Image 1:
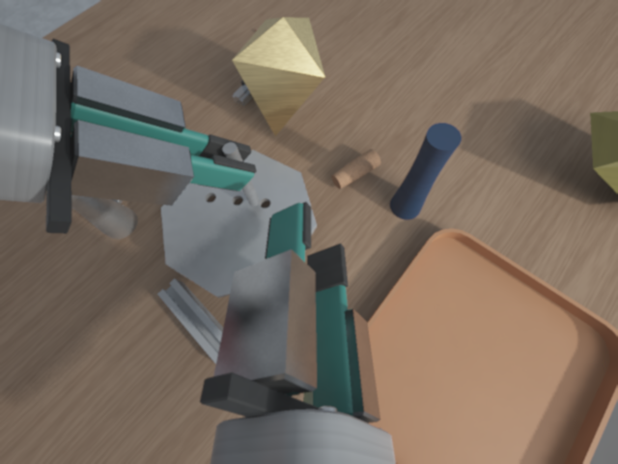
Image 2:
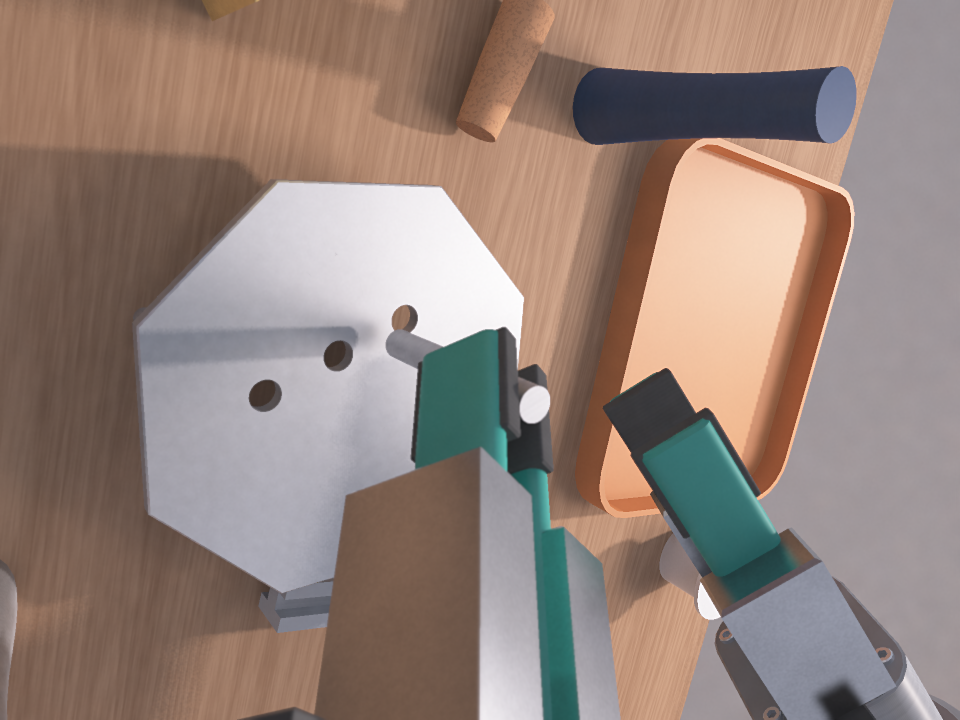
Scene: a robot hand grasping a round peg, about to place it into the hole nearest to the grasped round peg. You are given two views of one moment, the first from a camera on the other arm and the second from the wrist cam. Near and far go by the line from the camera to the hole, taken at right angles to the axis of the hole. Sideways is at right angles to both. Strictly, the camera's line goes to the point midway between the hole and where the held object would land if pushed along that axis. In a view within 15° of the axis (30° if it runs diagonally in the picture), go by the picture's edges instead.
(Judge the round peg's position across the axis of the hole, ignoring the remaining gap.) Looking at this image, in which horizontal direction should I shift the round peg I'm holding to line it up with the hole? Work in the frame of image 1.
To the right.
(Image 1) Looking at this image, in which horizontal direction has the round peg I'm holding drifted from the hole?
To the left.
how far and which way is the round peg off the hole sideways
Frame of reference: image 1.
6.4 mm left
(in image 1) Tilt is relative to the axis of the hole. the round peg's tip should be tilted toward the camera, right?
no
